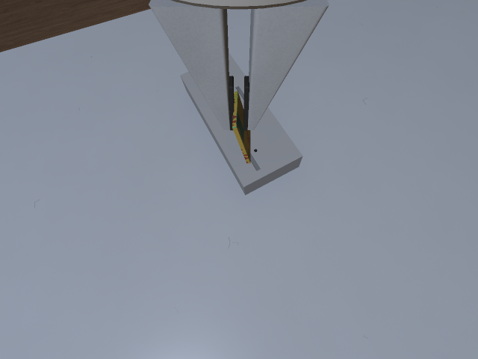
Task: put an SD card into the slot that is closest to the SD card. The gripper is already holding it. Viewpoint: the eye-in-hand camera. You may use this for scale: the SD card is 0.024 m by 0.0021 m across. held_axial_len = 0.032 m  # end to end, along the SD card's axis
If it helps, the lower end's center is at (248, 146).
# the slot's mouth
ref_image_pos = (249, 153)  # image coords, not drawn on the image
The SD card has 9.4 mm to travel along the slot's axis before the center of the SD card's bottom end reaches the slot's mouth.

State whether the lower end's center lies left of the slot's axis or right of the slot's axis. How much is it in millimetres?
0.0 mm
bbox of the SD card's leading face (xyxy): [246, 131, 250, 163]
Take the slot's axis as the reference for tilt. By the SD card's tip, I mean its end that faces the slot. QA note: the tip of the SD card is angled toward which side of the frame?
Right
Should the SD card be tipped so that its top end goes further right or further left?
right
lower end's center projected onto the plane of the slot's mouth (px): (249, 154)
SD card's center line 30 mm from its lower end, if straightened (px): (246, 116)
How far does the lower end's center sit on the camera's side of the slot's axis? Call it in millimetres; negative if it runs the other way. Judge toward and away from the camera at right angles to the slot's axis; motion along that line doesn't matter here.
0.1
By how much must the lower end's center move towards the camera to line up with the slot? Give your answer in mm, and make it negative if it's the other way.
-0.1
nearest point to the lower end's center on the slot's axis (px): (248, 146)
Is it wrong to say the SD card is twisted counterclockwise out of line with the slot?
Yes
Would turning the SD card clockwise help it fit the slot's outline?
No.
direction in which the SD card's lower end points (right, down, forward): [0.24, 0.47, 0.85]
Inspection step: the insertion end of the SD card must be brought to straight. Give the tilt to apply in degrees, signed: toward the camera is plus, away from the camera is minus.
-8.7°
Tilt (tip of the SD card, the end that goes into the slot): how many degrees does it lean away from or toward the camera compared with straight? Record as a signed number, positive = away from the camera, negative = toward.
-8.7°
